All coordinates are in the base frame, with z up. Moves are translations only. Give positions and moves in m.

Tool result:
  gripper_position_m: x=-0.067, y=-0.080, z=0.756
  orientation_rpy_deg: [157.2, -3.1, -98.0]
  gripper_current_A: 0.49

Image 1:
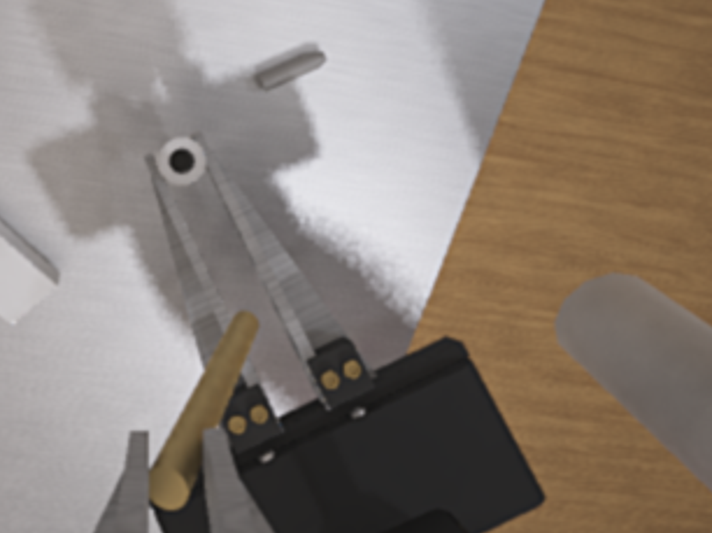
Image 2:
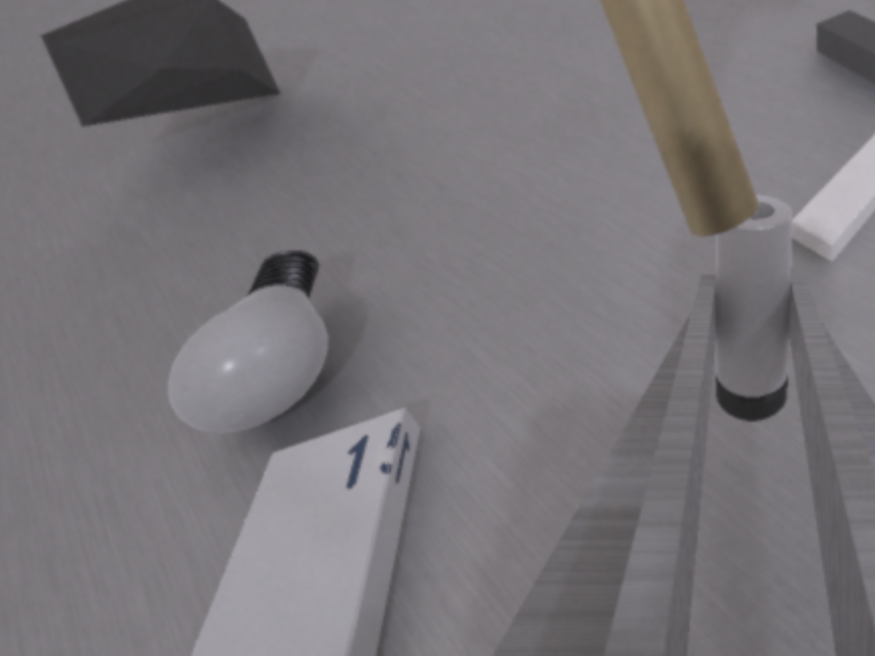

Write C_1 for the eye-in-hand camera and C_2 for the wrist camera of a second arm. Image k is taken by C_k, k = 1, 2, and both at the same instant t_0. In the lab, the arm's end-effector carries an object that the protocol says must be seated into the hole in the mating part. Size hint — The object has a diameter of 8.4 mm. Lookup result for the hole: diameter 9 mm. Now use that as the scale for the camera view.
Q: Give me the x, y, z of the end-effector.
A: x=-0.067, y=-0.080, z=0.756
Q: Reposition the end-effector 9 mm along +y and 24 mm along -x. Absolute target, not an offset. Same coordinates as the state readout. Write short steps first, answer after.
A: Now at x=-0.067, y=-0.080, z=0.756
Move by x=-0.024, y=0.009, z=0.000
x: -0.067 - 0.024 = -0.091
y: -0.080 + 0.009 = -0.071
z: 0.756 + 0.000 = 0.756
Answer: x=-0.091, y=-0.071, z=0.756
